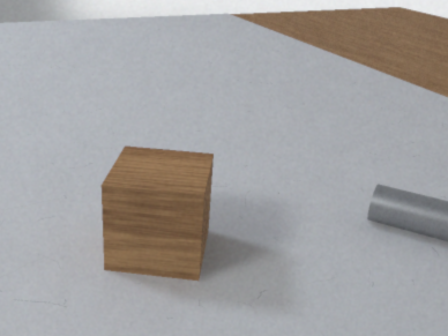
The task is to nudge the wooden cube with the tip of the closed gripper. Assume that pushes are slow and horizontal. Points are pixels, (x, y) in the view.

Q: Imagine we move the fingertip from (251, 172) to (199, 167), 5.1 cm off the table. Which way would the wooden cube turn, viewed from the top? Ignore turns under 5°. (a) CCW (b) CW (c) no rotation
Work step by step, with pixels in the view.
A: In the view, it goes mostly left.
The center of mass is at (160, 210). Projected to the push's height, it's at (160, 177).
The push's line passes above the center of mass.
Pushing left, above the center of mass, turns it counterclockwise.
Answer: a
